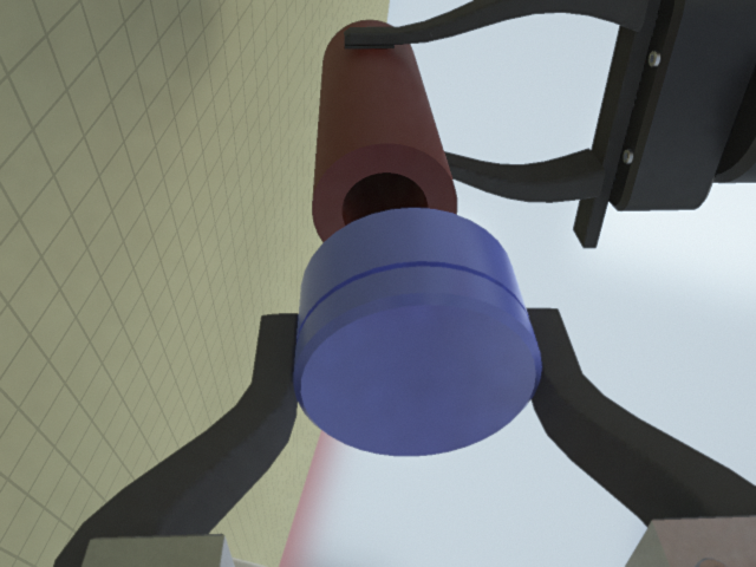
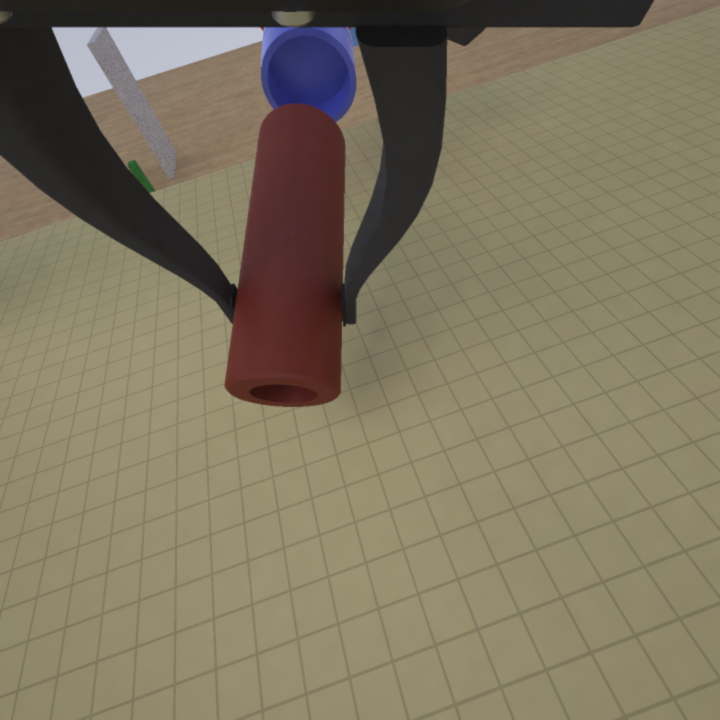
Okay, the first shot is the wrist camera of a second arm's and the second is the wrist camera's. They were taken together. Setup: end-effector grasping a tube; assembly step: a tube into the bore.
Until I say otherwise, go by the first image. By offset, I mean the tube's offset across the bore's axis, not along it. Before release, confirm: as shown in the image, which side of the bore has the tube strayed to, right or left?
Left
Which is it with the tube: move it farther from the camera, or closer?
Move it closer to the camera, 4 mm.
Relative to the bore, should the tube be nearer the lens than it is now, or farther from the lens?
Nearer
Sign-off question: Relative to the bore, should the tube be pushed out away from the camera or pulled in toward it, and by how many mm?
In toward the camera, 4 mm
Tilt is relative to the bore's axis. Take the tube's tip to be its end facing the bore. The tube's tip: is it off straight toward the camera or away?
Toward, by 3.8°.
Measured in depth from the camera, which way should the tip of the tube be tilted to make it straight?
Away from the camera
